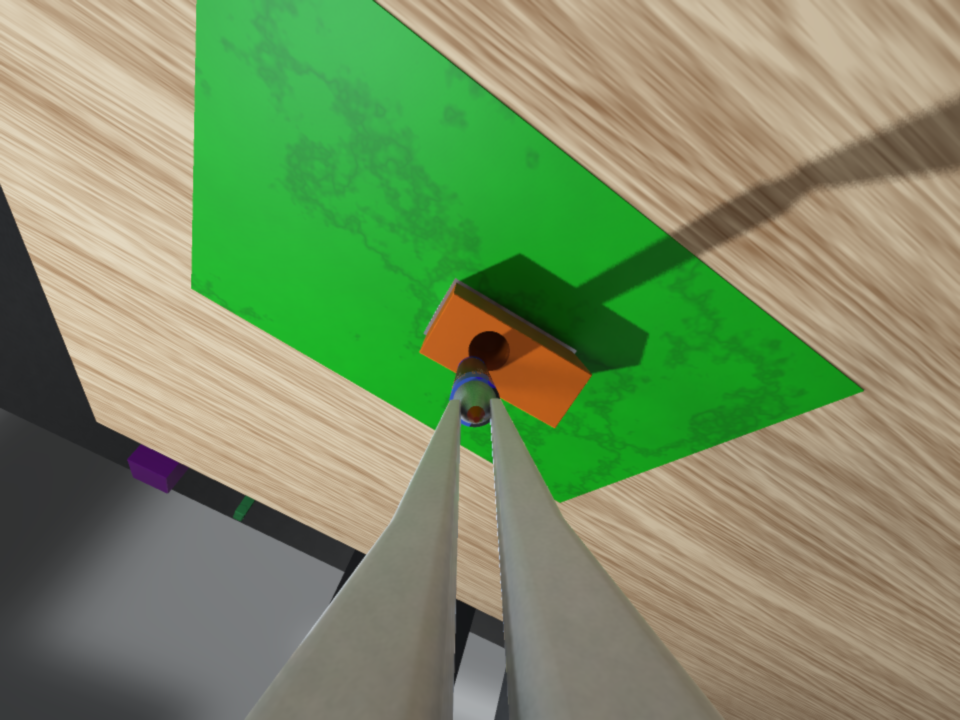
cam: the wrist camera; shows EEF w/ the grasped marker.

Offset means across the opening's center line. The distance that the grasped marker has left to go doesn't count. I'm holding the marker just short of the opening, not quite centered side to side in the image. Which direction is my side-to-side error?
Leftward.
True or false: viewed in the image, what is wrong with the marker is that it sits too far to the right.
False
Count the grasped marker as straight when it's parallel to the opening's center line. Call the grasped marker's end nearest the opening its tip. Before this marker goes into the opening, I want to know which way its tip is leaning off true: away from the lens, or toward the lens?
Away from the lens
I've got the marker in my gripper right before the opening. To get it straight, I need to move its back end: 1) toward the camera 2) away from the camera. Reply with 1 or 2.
2
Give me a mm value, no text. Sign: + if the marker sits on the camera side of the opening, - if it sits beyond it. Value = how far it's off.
-8.1
